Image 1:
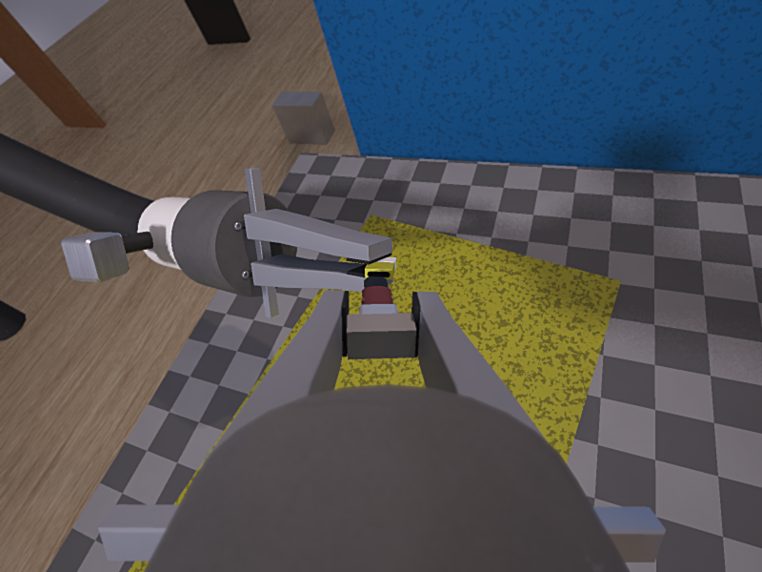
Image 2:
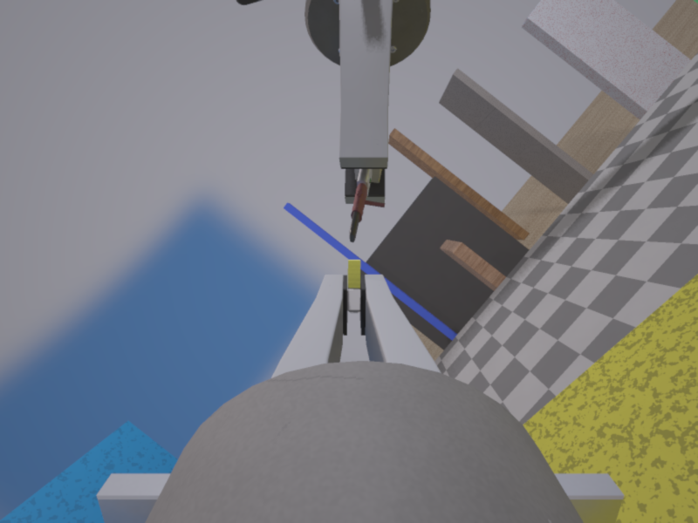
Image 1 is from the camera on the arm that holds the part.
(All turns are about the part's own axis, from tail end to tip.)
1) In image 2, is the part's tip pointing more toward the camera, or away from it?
toward
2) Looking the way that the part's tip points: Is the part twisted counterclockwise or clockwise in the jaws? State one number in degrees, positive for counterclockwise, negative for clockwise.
0
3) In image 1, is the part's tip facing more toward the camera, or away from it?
away
